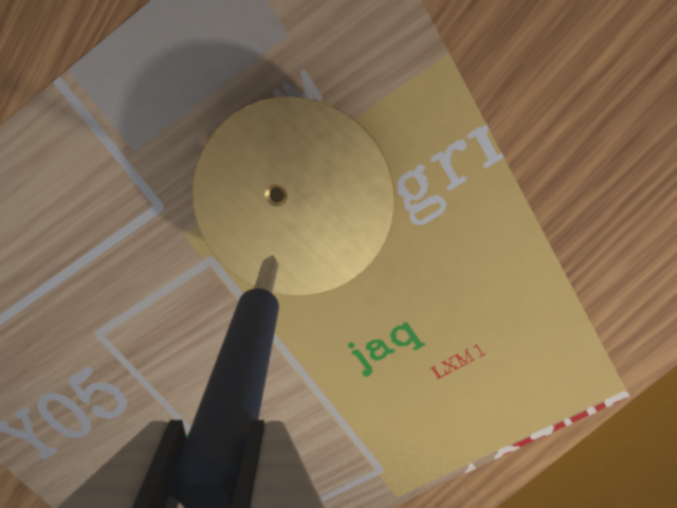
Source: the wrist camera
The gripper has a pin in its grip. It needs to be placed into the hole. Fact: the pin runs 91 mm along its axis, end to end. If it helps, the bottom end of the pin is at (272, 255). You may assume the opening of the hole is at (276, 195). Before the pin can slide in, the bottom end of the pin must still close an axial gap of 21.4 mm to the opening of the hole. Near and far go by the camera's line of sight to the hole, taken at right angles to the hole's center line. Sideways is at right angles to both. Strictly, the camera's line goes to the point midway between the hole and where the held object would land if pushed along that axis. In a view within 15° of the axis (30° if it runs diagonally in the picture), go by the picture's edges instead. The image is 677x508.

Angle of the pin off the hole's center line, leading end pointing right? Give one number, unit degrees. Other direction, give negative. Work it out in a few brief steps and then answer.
Leading end at (272, 255)
50 mm back along its center line: (249, 338)
If it were straight, that would be at (236, 333)
The difference has a component of 13.5 px right
At about 4.5 px/mm, that's 13.5 / 4.5 = 3.0 mm
Its rear end leans asin(3.0 / 50) = 3° that way, so its leading end points left
Final answer: -3
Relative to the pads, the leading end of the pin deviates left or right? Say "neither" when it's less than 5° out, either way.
neither
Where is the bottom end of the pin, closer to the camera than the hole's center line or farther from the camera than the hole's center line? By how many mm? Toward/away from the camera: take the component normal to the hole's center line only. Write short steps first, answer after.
Leading end at (272, 255), hole at (276, 195)
Gap along the axis ≈ 21.4 mm
Pushed straight in, it lands at (281, 236)
Its miss has a component of 32.9 px farther from the camera
Scale that way ≈ 2.59 px/mm
Offset = 32.9 / 2.59 = 12.7 mm
Final answer: 12.7 mm farther
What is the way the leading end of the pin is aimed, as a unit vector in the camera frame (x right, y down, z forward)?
[-0.04, -0.37, 0.93]
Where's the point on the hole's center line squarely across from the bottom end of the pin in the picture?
(266, 210)
